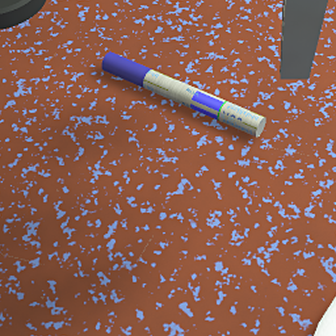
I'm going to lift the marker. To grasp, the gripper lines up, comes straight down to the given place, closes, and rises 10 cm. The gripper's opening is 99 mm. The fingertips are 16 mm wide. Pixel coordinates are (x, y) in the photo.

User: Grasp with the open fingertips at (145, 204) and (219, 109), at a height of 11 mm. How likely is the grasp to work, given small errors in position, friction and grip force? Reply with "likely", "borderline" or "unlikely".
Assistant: unlikely
